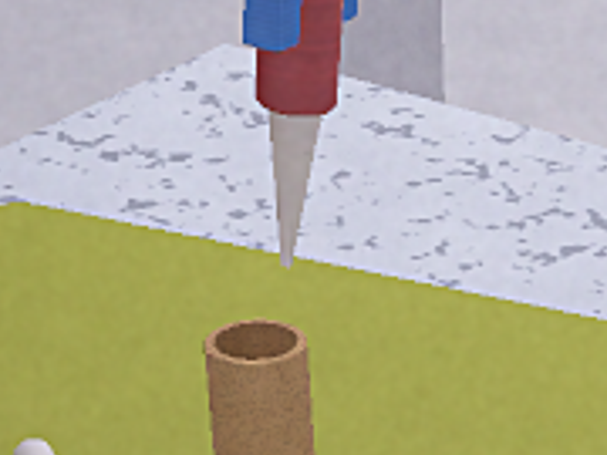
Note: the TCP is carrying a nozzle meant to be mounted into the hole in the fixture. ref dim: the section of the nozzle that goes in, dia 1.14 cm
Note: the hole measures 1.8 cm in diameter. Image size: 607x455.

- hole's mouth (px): x=255, y=340
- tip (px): x=286, y=265
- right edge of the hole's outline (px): x=297, y=339
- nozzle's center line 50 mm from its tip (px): x=299, y=36
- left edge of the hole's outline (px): x=213, y=342
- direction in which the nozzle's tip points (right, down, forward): [-0.15, 0.88, 0.46]
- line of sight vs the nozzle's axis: 69°
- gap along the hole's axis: 20.9 mm
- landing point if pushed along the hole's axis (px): x=292, y=353
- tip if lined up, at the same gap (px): x=249, y=253

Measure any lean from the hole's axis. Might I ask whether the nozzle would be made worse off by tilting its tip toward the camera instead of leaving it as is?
Yes

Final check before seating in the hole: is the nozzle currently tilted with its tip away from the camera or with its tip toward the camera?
It is tilted with its tip 4° toward the camera.

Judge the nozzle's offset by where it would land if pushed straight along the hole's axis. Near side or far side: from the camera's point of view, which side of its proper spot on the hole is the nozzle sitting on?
Near side

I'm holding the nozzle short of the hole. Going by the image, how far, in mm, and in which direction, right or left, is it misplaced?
7.6 mm, right
